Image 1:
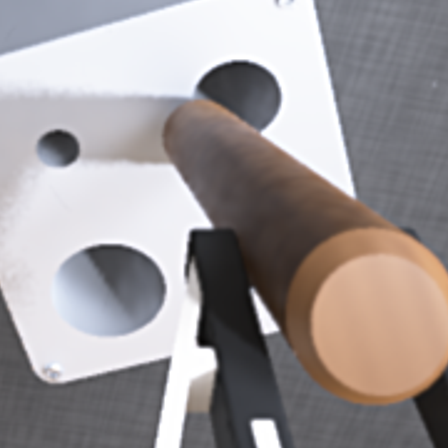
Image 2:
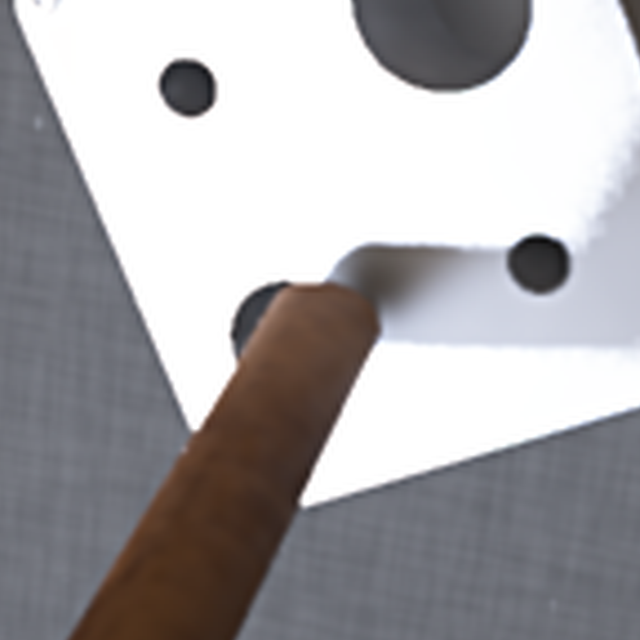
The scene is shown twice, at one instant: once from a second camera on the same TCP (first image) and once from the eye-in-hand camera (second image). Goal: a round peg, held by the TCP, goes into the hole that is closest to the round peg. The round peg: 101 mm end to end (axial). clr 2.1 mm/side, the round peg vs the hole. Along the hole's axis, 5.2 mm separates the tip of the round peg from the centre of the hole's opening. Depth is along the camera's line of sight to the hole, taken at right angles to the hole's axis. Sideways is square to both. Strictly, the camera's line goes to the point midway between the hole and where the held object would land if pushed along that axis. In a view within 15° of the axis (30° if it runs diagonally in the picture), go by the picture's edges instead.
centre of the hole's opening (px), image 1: (236, 100)
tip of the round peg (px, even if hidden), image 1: (198, 136)
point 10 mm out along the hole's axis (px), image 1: (246, 121)
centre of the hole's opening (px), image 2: (290, 341)
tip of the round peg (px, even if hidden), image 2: (331, 314)
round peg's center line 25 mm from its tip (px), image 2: (269, 427)
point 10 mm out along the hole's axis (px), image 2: (262, 364)
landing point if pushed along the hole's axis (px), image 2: (344, 303)
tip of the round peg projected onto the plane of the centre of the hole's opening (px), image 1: (194, 125)
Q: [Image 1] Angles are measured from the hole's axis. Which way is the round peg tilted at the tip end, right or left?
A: Left
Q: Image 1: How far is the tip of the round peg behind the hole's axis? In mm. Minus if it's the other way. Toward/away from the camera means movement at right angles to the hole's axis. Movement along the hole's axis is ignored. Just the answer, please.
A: 2
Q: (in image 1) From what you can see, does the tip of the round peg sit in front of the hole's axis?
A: no
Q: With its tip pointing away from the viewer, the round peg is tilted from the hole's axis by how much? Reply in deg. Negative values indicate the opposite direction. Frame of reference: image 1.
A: 19
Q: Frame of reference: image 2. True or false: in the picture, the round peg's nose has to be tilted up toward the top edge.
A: False
